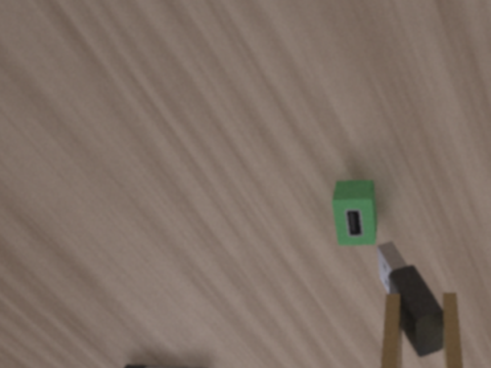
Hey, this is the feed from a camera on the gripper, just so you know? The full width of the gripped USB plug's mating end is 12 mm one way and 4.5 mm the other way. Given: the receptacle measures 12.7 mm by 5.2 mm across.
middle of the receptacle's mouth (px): [354, 223]
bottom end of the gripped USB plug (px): [385, 259]
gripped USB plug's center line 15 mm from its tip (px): [406, 294]
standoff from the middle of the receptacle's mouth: 65.6 mm
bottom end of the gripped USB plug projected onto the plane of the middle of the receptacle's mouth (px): [393, 142]
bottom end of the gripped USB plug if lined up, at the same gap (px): [336, 348]
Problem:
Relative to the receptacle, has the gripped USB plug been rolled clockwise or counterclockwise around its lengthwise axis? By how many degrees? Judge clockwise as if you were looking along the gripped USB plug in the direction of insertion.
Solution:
0°
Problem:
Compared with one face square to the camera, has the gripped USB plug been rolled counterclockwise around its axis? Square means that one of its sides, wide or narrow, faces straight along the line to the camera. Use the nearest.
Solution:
no
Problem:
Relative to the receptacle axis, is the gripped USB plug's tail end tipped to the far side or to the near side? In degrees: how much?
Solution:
5° to the near side
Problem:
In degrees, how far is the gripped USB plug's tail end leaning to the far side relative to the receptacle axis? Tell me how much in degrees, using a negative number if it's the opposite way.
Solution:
-5
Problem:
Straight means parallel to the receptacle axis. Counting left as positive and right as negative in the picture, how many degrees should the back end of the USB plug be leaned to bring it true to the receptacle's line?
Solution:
23°
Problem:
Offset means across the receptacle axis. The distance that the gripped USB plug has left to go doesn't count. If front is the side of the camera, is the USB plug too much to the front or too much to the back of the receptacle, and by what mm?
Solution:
Too much to the front, 39.2 mm.
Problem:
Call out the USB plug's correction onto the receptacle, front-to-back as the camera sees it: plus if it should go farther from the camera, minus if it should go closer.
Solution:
+39.2 mm
